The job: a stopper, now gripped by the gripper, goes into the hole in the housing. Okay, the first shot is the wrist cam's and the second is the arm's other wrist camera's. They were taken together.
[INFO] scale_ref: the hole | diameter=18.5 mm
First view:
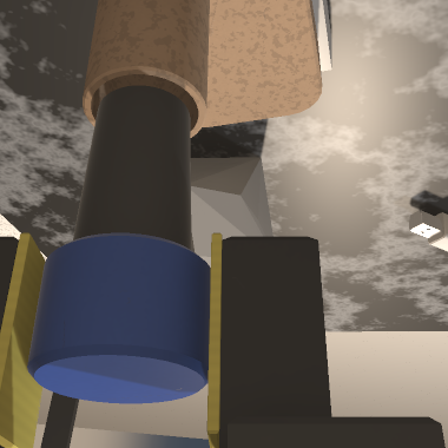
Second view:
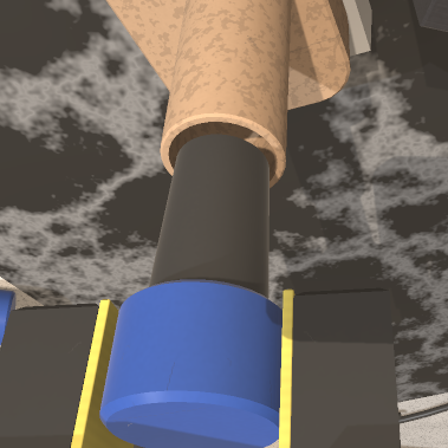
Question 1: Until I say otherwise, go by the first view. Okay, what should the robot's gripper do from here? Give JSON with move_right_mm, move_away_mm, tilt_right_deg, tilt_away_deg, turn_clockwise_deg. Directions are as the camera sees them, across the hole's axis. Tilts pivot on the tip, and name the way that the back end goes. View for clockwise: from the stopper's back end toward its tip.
{"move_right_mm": 0.0, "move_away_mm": 0.2, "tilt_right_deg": 0, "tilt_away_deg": 0, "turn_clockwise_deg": 0}
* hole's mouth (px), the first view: (145, 112)
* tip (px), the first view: (144, 117)
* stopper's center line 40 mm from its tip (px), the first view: (124, 340)
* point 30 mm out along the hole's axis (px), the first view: (130, 268)
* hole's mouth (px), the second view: (223, 161)
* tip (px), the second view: (223, 167)
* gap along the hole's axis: 1.2 mm
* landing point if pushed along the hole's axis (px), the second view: (223, 162)
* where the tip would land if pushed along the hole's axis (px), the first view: (144, 111)
